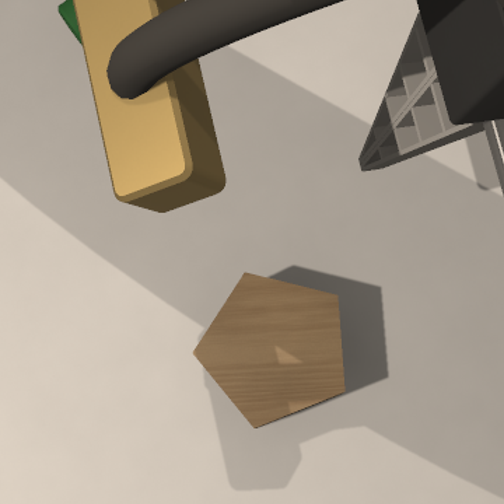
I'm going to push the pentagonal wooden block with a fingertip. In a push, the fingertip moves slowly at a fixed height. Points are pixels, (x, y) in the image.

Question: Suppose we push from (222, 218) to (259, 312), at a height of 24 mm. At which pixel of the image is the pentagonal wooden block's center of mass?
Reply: (275, 351)

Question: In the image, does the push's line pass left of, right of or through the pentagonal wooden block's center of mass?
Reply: Through it

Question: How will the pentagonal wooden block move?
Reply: It slides along with almost no turn.
